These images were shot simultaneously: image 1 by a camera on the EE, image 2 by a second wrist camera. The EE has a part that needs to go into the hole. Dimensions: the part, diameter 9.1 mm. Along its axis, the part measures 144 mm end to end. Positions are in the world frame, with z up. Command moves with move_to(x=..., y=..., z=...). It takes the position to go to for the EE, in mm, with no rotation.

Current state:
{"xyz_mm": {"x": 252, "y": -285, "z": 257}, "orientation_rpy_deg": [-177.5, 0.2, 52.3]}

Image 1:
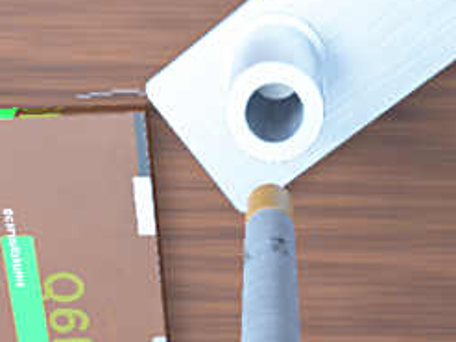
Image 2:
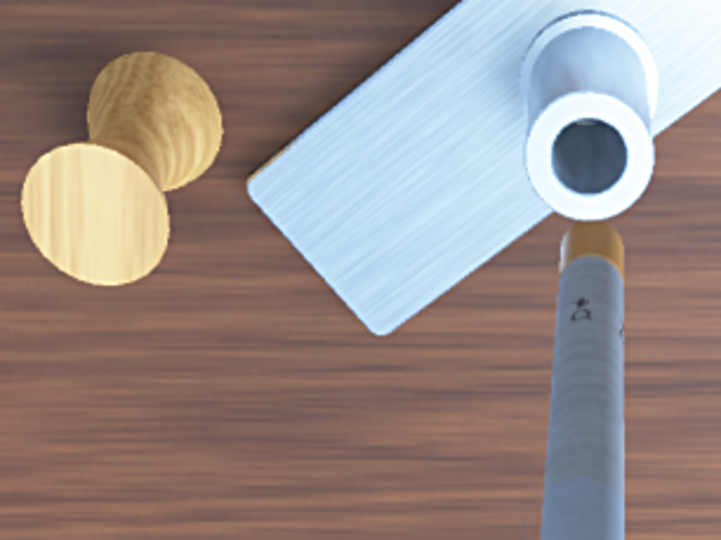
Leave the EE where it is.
move_to(x=252, y=-285, z=257)
